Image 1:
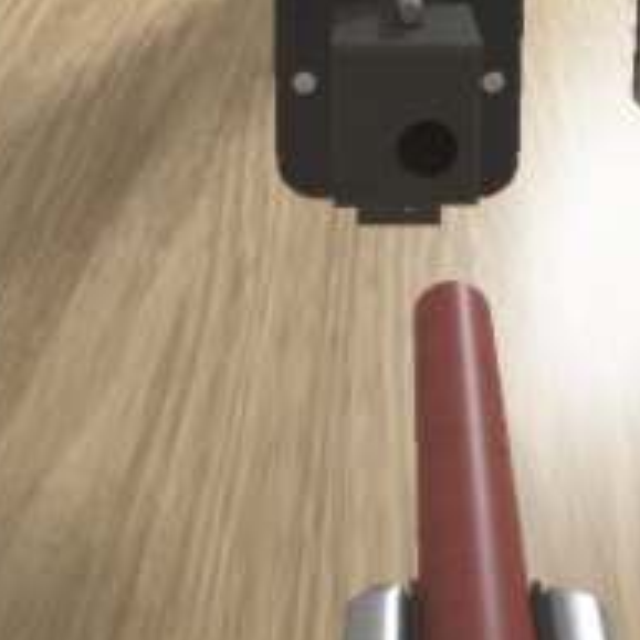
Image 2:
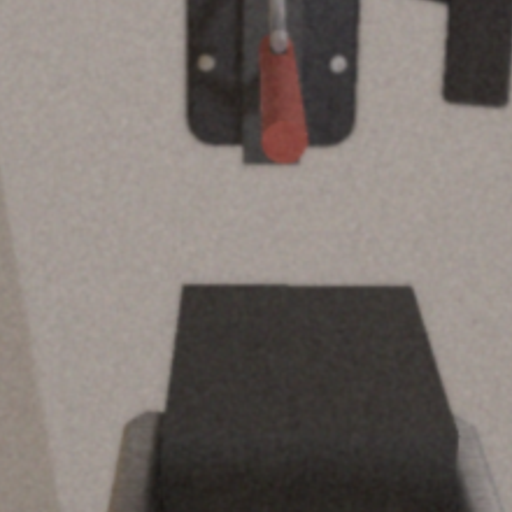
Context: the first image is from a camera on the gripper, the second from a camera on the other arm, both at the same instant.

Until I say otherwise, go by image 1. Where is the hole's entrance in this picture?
(427, 149)
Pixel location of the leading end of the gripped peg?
(452, 316)
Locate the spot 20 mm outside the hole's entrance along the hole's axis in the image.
(433, 197)
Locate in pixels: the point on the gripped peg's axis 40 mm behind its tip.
(469, 542)
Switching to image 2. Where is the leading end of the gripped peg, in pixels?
(285, 142)
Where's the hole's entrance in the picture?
(268, 341)
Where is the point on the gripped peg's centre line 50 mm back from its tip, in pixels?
(278, 69)
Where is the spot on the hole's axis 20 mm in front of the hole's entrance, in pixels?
(266, 259)
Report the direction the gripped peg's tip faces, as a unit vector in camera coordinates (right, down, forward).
[0.00, 0.24, -0.97]
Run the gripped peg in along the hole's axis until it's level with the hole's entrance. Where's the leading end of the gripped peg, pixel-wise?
(301, 343)
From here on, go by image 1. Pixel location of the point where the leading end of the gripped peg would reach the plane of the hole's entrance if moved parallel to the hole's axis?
(425, 125)
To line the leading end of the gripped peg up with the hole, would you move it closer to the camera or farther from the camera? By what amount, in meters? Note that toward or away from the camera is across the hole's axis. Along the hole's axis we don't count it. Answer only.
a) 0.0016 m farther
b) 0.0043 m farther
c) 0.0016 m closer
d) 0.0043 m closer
b
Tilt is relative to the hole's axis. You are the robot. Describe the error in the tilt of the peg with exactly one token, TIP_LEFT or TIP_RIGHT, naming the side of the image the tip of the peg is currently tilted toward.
TIP_RIGHT
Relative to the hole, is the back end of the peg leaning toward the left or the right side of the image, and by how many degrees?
Toward the left side, 2 degrees
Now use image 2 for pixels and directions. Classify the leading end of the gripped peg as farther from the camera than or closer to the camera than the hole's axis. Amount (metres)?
Farther, 0.0006 m
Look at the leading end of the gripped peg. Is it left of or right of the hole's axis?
Right
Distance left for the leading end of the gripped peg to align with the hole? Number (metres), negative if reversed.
0.0042
